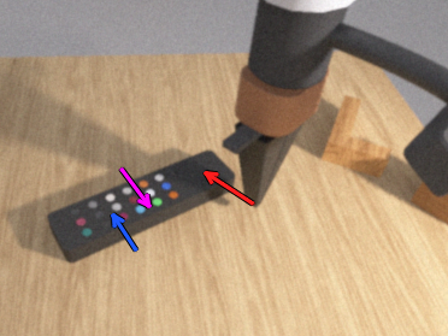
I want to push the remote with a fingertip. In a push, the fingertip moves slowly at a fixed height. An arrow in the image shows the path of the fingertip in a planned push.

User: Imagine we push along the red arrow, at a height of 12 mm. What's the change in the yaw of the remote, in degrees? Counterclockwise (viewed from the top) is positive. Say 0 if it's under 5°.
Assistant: 15

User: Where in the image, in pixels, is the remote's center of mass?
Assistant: (146, 201)

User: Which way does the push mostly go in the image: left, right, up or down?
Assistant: left

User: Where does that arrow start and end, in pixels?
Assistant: From (252, 203) to (206, 173)
